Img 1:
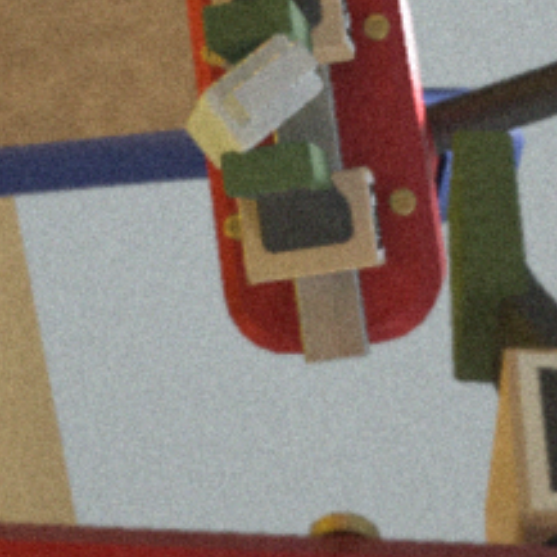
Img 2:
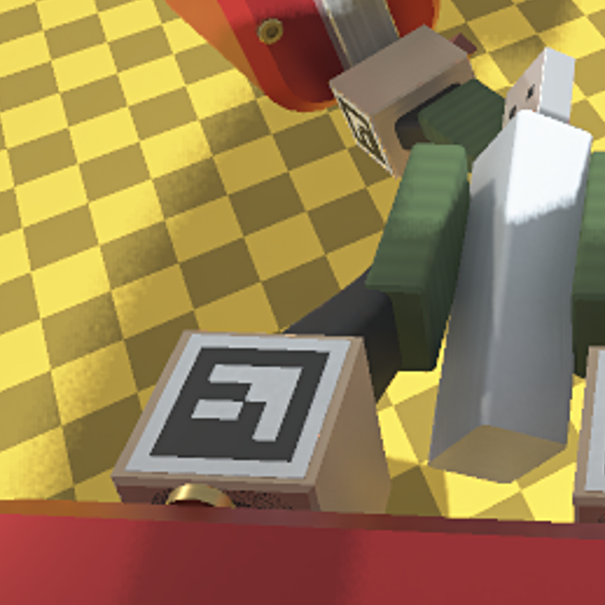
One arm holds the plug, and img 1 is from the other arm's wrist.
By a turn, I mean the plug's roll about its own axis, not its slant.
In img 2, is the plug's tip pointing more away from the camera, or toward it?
away

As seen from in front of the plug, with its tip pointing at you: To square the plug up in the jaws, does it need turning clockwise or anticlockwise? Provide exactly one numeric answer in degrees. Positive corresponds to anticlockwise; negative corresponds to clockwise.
-31.8
